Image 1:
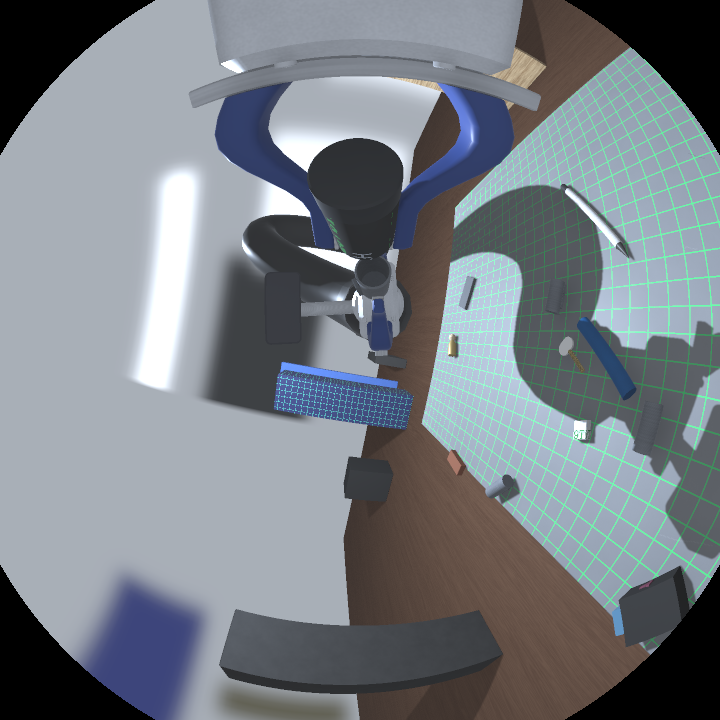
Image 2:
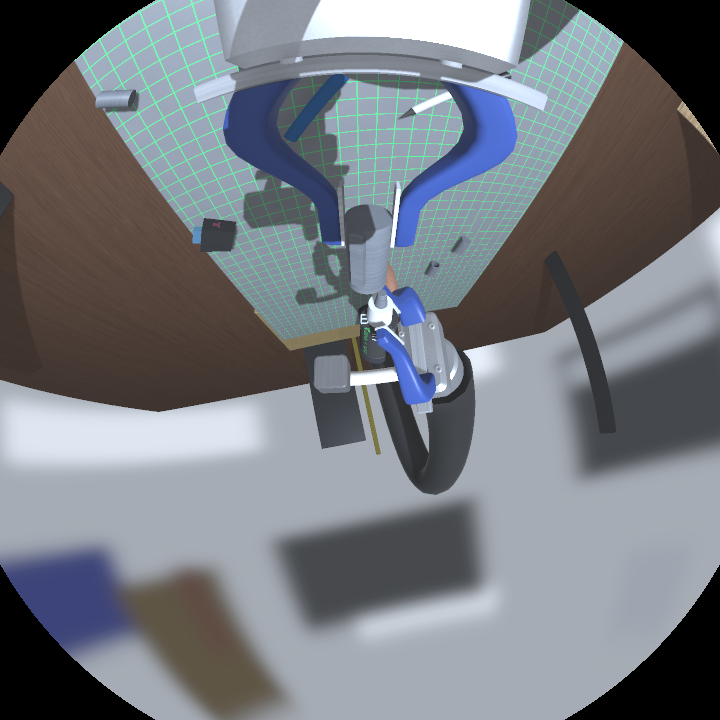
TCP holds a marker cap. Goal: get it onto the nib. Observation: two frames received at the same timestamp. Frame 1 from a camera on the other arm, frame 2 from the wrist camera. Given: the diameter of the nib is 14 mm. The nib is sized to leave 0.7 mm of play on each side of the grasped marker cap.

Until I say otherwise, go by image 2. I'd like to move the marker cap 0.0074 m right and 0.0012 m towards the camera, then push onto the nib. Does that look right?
Yes. It's already straight, so go ahead.
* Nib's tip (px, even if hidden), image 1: (367, 251)
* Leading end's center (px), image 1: (372, 271)
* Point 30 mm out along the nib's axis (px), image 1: (370, 268)
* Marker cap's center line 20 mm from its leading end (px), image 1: (373, 280)
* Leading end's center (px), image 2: (366, 280)
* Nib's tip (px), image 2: (382, 292)
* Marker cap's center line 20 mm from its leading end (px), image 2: (367, 247)
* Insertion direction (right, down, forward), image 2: [0.01, 0.40, 0.92]
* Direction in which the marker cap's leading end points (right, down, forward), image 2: [0.01, 0.40, 0.92]
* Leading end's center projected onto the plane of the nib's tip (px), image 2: (366, 289)
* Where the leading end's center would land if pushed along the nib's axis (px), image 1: (372, 267)
